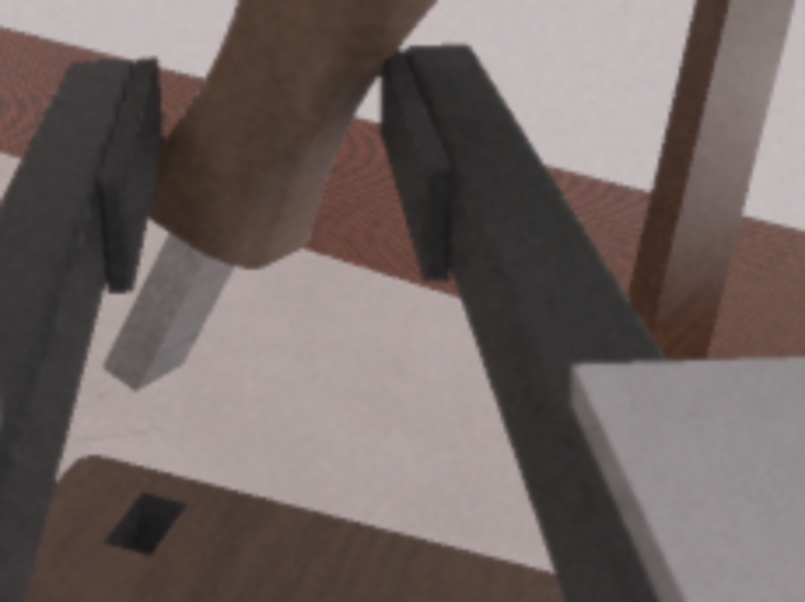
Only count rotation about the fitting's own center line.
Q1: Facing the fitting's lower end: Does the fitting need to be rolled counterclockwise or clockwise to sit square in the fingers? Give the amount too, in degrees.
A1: clockwise, 24 degrees
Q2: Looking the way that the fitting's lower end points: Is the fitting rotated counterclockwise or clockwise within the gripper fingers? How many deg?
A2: clockwise, 24 degrees
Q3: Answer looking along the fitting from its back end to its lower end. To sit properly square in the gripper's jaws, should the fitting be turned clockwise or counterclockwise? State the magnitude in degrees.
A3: counterclockwise, 24 degrees
